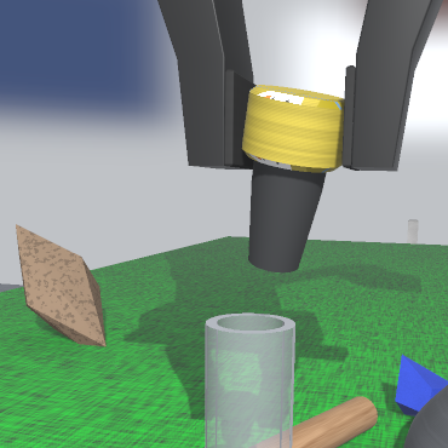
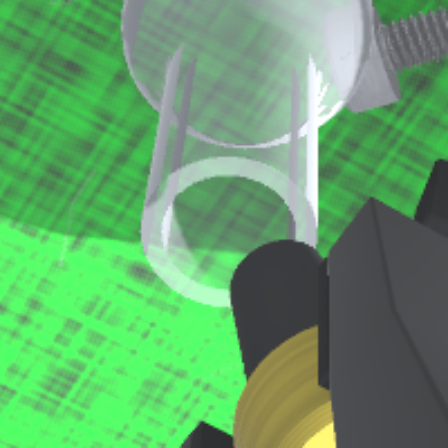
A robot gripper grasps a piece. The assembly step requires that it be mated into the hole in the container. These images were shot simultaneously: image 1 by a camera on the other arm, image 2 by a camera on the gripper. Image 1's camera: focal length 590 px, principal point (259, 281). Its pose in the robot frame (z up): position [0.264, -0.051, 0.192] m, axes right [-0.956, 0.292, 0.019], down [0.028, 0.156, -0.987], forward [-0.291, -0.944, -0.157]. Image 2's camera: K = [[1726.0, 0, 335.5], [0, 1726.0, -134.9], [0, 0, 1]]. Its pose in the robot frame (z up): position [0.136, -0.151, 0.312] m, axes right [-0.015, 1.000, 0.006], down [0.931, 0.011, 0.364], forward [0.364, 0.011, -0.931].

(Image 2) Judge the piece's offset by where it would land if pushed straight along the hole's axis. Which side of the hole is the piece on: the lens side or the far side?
the lens side

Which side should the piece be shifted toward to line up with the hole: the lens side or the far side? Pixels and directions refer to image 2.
the far side

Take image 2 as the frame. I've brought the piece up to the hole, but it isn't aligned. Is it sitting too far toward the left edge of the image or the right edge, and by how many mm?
The right edge, 5.1 mm

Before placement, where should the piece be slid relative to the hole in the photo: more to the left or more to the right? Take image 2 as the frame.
It should be slid more to the left.

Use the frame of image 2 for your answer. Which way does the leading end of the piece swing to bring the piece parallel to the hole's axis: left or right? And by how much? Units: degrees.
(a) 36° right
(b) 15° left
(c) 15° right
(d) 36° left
c

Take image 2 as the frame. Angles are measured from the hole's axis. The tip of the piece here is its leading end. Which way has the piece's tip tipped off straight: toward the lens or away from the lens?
Away from the lens, by 4°.

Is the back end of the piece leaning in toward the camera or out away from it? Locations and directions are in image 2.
toward
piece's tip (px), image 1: (273, 262)
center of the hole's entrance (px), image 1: (250, 322)
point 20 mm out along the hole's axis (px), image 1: (252, 219)
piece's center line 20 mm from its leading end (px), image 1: (292, 154)
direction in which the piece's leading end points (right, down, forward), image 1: [-0.15, 0.91, 0.38]
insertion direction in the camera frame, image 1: [-0.02, 0.99, 0.16]
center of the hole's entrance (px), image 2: (229, 233)
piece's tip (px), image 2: (279, 285)
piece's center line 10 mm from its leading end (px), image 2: (307, 345)
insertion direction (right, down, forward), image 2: [-0.01, -0.36, 0.93]
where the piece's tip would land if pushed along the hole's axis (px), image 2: (282, 211)
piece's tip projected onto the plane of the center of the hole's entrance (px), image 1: (272, 328)

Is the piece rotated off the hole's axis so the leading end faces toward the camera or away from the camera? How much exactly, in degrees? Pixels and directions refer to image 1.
14° away
